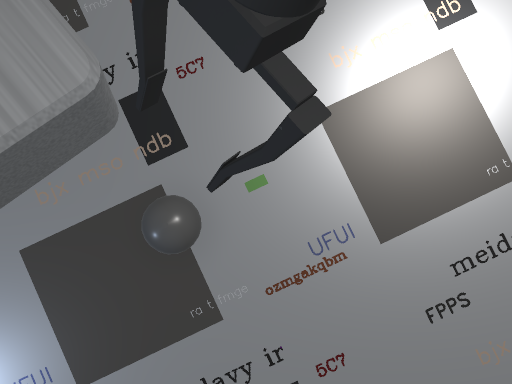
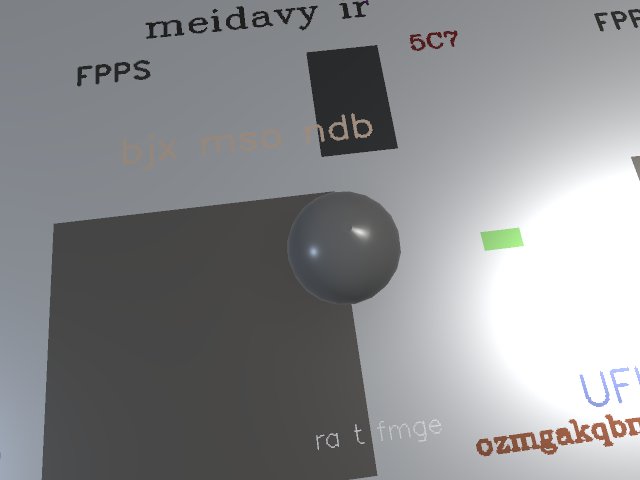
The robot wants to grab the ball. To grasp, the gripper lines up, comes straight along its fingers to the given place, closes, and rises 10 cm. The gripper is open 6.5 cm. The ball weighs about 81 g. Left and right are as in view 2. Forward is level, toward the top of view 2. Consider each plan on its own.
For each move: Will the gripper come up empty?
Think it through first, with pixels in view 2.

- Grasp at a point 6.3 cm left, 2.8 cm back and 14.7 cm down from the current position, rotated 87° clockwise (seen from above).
Open fingertips: (279, 232) and (391, 181)
Their height above the table: 6.5 cm
Way in: clear.
The fingers overlap it by 0.3 cm from their tips.
They meet a corner or a slope.
That's too steep for friction to hold.
Answer: Yes

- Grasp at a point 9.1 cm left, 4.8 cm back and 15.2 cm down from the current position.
Open fingertips: (258, 192) and (306, 302)
Their height above the table: 5.9 cm
Way in: clear.
Between the pads: nothing. They close 0.5 cm to the side of it.
Answer: Yes
